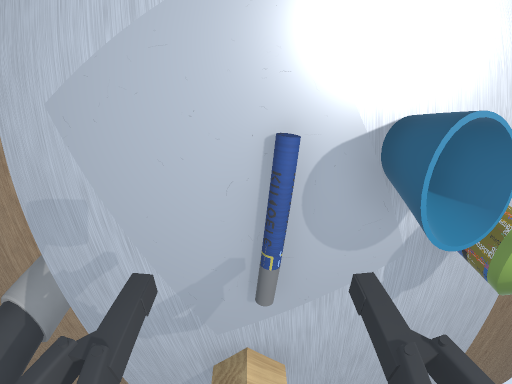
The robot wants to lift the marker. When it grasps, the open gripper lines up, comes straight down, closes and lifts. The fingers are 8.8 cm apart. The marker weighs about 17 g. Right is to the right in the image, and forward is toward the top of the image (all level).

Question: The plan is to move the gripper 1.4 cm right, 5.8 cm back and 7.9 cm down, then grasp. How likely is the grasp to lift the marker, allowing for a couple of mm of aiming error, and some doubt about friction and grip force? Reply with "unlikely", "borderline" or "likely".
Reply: borderline
